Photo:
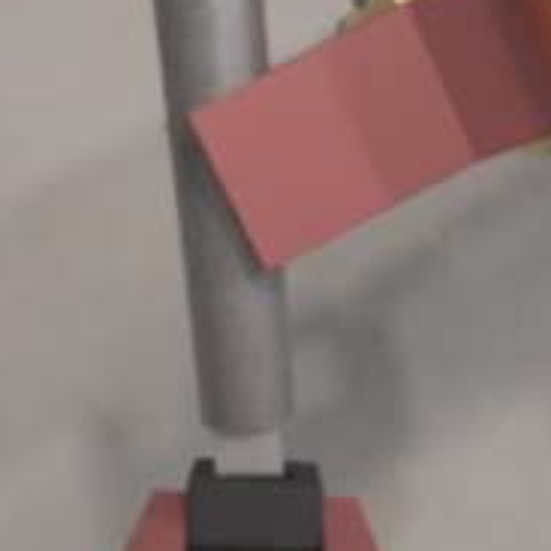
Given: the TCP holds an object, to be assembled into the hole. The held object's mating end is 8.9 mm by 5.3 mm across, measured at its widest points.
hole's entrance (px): (255, 471)

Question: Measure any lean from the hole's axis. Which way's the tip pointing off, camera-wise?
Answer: Away from the camera.
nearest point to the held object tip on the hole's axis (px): (255, 465)

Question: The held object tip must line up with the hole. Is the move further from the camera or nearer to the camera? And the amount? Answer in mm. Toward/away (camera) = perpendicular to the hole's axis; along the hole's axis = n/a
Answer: 1.3 mm further
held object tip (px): (253, 468)
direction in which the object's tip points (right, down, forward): [0.10, 0.98, 0.15]

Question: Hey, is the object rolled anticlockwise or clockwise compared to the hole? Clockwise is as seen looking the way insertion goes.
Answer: clockwise
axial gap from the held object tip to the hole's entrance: 0.8 mm
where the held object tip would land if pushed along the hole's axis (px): (253, 474)

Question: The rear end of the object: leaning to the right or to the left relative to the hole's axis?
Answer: left
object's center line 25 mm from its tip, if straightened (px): (259, 279)
